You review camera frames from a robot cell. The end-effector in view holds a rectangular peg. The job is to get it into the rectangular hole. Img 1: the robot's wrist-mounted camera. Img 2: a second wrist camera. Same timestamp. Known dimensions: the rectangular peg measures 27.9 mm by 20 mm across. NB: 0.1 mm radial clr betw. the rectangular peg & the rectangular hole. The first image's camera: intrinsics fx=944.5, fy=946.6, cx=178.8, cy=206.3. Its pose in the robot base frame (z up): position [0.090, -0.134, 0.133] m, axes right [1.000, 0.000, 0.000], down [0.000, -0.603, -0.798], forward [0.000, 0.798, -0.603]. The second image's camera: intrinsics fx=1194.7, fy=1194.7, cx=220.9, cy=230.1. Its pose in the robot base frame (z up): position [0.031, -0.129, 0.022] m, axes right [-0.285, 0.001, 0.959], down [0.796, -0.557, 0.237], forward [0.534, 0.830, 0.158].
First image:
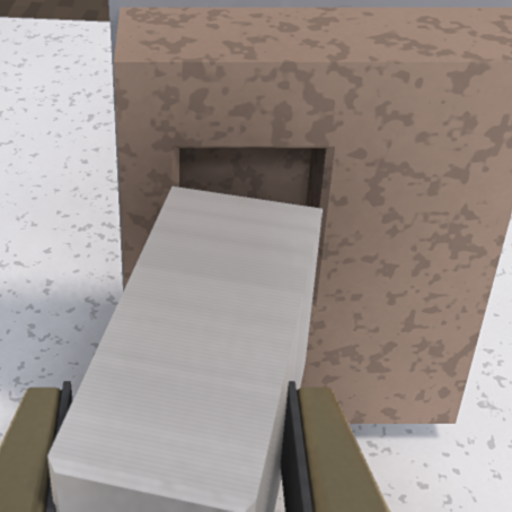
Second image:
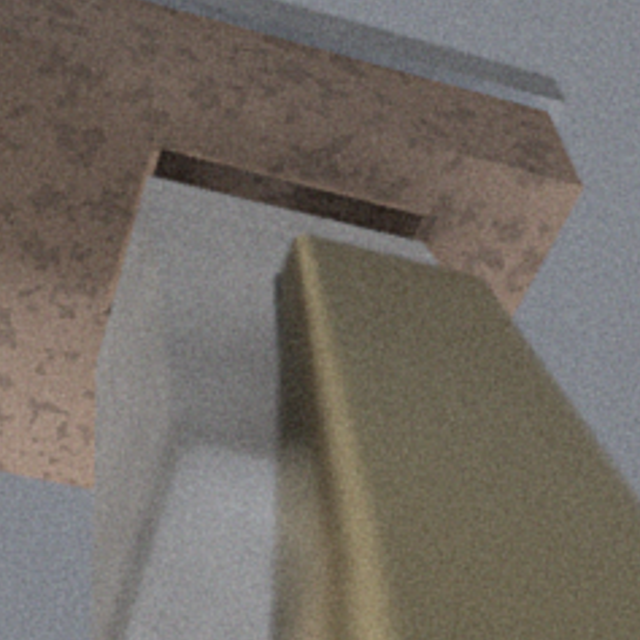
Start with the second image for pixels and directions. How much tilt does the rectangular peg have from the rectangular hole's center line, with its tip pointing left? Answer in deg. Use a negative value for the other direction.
+6
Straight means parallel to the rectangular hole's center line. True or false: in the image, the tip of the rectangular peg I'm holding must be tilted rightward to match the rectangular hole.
True
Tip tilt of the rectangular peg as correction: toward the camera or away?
As correction, the tip should be tilted 13° toward the camera.
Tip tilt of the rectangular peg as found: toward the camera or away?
As found, the tip is tilted 13° away from the camera.
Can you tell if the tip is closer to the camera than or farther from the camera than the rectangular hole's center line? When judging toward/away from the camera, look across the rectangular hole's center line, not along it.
Closer
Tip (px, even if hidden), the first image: (243, 274)
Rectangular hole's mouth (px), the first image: (248, 232)
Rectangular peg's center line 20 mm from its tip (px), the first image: (211, 376)
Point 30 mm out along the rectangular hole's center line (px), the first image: (263, 388)
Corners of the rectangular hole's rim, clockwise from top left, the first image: (179, 152), (327, 152), (310, 303), (179, 303)
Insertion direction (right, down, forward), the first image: [0.00, -0.60, 0.80]
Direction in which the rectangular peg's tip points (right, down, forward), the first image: [0.25, -0.57, 0.78]
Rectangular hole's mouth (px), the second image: (264, 266)
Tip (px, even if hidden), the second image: (257, 298)
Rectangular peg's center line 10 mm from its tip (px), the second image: (270, 342)
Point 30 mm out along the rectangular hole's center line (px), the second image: (275, 472)
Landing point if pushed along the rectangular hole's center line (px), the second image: (255, 254)
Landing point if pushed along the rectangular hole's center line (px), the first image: (240, 239)
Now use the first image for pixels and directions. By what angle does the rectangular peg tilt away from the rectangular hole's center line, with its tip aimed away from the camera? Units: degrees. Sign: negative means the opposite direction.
+3
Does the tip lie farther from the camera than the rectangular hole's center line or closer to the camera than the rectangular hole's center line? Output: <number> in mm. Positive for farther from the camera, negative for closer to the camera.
+1
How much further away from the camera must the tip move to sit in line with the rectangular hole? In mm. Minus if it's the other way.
-1
